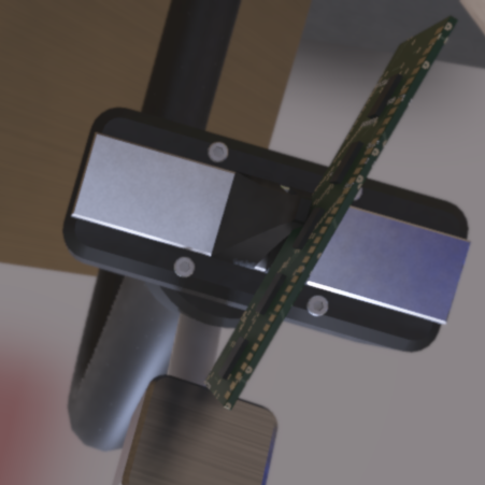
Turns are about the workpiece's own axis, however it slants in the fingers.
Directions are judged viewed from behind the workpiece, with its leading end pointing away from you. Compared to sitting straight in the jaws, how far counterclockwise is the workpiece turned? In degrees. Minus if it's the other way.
13
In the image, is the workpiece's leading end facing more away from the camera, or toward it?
Toward
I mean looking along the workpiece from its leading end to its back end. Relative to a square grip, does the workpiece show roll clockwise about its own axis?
Yes
